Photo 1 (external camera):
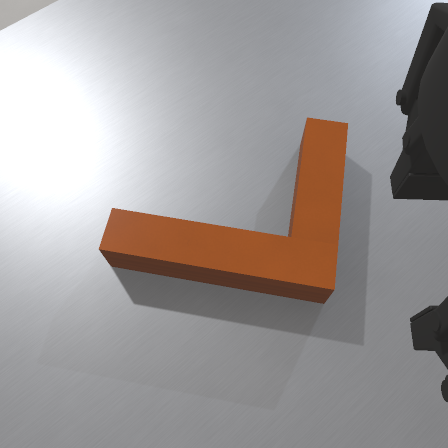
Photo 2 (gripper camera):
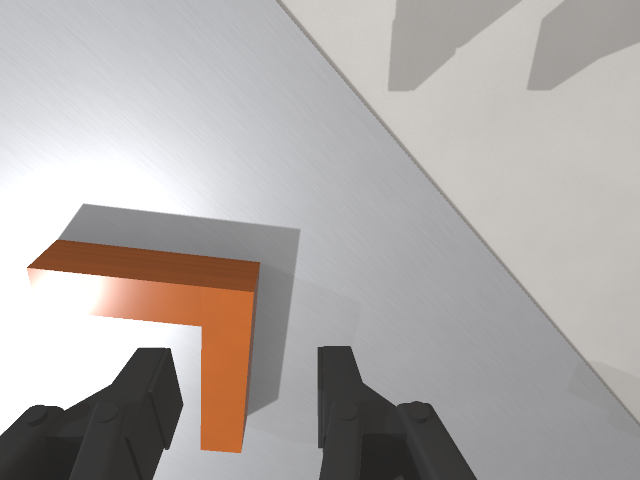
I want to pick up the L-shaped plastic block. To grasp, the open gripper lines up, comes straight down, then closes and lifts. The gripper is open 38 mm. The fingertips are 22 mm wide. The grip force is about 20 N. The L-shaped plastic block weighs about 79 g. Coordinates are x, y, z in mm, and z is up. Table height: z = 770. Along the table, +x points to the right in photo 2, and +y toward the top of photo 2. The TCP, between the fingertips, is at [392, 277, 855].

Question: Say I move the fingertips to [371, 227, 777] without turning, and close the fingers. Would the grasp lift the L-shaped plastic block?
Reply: Yes
